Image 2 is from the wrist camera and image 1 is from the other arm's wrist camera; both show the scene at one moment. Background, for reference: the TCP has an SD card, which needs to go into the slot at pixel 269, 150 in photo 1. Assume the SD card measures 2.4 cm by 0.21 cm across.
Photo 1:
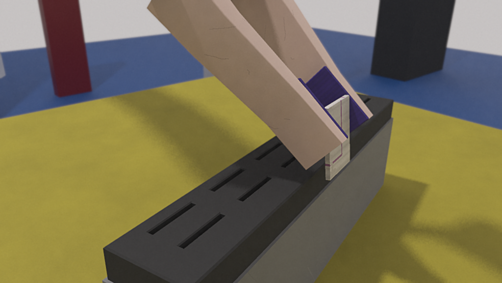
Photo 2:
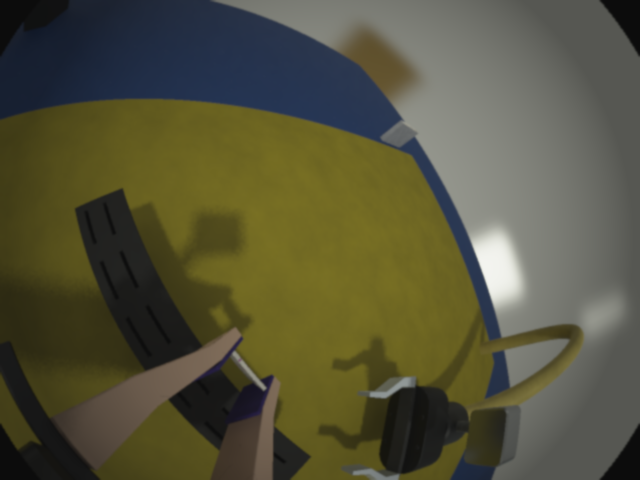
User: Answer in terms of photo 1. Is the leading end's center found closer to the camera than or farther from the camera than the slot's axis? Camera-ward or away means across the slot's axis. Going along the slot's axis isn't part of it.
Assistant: closer
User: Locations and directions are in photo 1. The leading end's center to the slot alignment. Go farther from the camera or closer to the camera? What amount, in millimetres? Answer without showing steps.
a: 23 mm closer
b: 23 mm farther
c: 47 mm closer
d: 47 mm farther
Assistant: b
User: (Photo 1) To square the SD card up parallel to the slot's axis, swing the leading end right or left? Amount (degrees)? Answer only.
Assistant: 6 degrees left
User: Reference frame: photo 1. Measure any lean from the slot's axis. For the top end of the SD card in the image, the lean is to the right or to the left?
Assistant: left
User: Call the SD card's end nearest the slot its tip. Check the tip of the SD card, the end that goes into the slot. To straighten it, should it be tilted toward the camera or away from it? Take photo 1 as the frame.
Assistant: Away from it
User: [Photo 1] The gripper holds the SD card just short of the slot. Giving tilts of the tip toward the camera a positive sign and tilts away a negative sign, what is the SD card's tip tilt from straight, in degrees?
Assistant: +4°
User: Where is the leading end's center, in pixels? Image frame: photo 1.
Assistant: (338, 170)
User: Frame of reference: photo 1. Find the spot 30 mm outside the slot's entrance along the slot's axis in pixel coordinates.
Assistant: (270, 94)
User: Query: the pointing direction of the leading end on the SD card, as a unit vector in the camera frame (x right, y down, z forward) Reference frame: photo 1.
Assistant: [0.08, 0.95, 0.31]
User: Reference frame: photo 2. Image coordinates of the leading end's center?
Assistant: (236, 362)
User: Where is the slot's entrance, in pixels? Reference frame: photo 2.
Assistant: (177, 391)
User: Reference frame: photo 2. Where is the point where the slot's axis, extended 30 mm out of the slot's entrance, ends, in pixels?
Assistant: (180, 405)
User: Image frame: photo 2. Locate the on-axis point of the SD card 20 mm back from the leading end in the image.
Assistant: (243, 367)
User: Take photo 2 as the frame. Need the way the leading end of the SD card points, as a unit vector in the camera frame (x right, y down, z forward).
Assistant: [-0.51, 0.36, 0.78]
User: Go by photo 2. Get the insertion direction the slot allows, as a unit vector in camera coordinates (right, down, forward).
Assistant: [-0.60, 0.39, 0.70]
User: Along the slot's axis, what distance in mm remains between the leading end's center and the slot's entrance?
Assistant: 3 mm
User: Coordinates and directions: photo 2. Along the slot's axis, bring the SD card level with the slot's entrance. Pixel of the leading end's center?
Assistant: (235, 362)
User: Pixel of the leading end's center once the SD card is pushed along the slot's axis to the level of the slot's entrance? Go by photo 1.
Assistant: (337, 176)
